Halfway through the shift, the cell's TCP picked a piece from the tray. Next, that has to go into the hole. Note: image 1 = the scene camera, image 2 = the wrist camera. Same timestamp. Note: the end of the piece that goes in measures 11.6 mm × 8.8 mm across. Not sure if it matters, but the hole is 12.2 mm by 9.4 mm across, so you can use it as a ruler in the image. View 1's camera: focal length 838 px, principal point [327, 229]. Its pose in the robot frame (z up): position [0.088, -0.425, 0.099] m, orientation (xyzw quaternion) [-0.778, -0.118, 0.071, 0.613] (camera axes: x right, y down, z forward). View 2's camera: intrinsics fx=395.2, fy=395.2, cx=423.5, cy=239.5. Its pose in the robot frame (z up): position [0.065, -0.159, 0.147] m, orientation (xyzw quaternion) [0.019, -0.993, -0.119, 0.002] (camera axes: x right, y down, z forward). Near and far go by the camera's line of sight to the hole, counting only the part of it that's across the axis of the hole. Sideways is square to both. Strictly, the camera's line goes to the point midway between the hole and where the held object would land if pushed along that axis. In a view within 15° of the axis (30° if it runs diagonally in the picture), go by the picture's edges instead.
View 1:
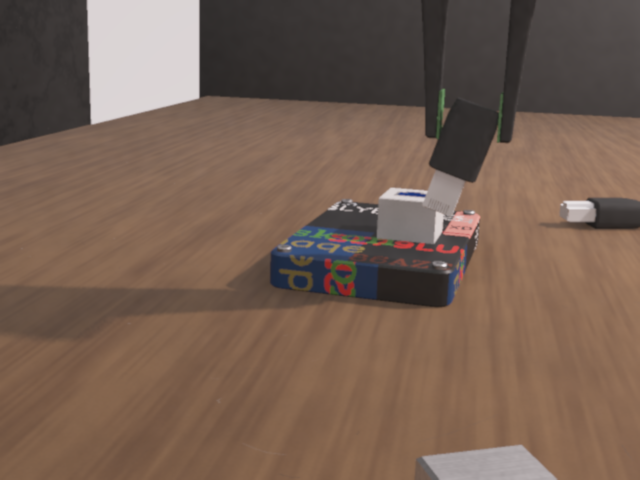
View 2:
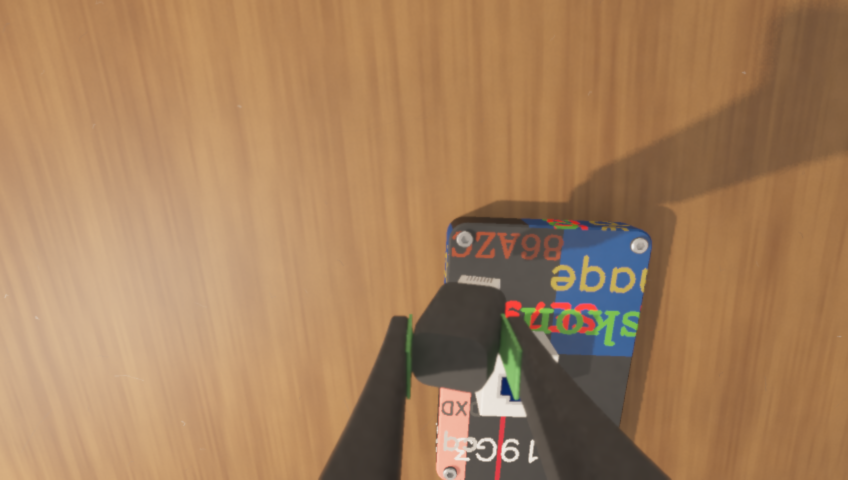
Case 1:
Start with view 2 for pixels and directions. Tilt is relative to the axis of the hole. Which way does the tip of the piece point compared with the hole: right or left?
Right
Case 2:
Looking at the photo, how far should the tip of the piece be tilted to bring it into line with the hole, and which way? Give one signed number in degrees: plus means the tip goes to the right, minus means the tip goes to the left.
-17°
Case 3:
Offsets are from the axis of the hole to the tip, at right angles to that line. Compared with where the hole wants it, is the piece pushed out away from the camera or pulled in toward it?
Pulled in
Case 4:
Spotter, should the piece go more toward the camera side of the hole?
No
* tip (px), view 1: [437, 210]
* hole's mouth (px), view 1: [412, 194]
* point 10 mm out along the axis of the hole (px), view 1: [413, 171]
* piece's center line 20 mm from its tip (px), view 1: [456, 160]
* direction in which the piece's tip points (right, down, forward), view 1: [-0.33, 0.91, 0.25]
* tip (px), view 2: [480, 287]
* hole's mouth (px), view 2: [518, 386]
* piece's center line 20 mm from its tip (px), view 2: [467, 316]
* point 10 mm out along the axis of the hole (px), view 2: [526, 406]
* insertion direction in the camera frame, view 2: [0.00, -0.24, 0.97]
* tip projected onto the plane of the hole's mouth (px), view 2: [479, 284]
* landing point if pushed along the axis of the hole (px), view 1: [436, 215]
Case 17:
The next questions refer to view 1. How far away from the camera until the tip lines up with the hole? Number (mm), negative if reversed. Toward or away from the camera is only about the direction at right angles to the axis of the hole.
37
